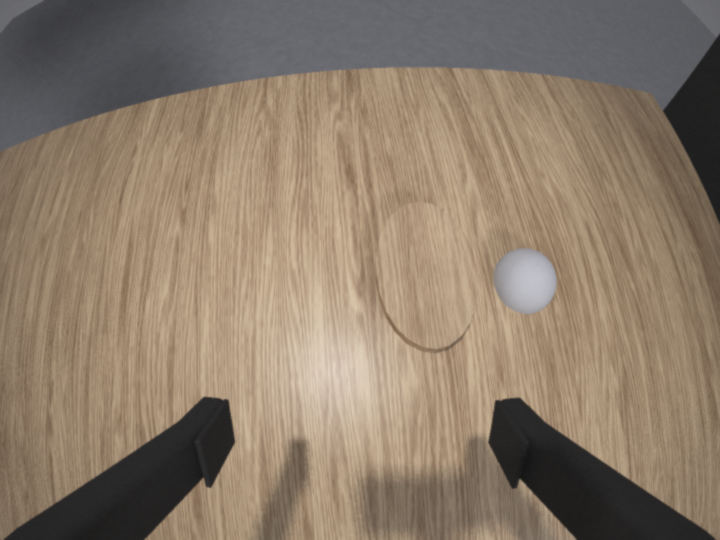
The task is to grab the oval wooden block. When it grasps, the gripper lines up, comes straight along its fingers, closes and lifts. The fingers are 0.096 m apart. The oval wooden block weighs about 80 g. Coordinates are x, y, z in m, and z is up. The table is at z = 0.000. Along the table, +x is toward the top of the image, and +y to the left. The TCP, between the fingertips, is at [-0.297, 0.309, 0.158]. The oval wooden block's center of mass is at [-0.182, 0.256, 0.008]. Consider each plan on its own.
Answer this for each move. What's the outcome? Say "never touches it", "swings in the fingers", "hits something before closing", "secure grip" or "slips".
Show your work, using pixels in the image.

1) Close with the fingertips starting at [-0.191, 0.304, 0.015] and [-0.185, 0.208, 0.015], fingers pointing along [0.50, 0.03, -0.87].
Open fingertips: [368, 280] and [483, 274]
Their height above the table: 0.015 m
Way in: clear.
The fingers overlap it by 0.006 m from their tips.
Width at the pads: 0.082 m
Once gripped, the pads press on it about 10° from head-on.
Weight: about 80 g
Center of mass: [426, 273]
The pads can hold that.
Answer: secure grip

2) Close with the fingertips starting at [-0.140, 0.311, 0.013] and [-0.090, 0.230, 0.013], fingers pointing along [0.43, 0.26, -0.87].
Open fingertips: [359, 226] and [447, 179]
Their height above the table: 0.013 m
Way in: clear.
The fingers overlap it by 0.009 m from their tips.
They meet a corner or a slope.
That's too steep for friction to hold.
Answer: slips

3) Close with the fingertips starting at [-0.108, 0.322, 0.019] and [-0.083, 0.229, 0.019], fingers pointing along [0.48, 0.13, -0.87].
Open fingertips: [347, 190] and [448, 169]
Their height above the table: 0.019 m
Way in: clear.
Between the pads: nothing. They close 0.014 m to the side of it.
Answer: never touches it

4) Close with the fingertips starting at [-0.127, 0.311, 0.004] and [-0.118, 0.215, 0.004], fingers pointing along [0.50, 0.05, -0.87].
Open fingertips: [360, 217] and [463, 209]
Their height above the table: 0.004 m
Way in: a finger hits the table at [350, 229].
Answer: hits something before closing

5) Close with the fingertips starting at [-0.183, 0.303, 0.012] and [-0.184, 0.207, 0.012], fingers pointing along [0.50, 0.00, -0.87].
Open fingertips: [369, 273] and [483, 273]
Their height above the table: 0.012 m
Way in: clear.
The fingers overlap it by 0.010 m from their tips.
Width at the pads: 0.082 m
Once gripped, the pads press on it head-on.
Weight: about 80 g
Center of mass: [426, 273]
The pads can hold that.
Answer: secure grip

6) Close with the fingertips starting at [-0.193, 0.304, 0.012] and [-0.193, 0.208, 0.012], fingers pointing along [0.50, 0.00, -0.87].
Open fingertips: [367, 284] and [483, 284]
Their height above the table: 0.012 m
Way in: clear.
The fingers overlap it by 0.010 m from their tips.
Width at the pads: 0.082 m
Once gripped, the pads press on it about 10° from head-on.
Weight: about 80 g
Center of mass: [426, 273]
The pads can hold that.
Answer: secure grip
